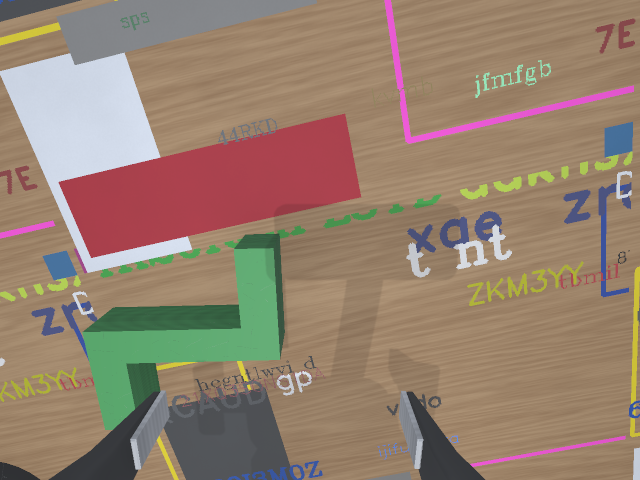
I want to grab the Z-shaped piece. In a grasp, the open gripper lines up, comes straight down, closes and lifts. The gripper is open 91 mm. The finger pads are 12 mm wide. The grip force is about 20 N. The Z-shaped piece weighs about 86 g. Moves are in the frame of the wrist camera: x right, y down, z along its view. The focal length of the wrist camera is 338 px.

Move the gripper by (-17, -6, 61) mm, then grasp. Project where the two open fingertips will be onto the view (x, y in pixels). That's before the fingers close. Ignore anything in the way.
(185, 340) and (344, 341)

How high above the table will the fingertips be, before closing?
9 mm

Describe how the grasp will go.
A finger hits the Z-shaped piece on the way in.

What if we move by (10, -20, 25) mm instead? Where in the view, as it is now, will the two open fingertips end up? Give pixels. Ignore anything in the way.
(214, 334) and (408, 334)

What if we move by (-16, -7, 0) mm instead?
(127, 386) and (359, 386)

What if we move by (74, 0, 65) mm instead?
(345, 349) and (499, 349)

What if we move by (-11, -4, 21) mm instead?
(164, 371) and (364, 372)

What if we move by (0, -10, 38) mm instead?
(201, 347) and (382, 348)

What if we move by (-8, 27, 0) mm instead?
(146, 473) and (378, 472)
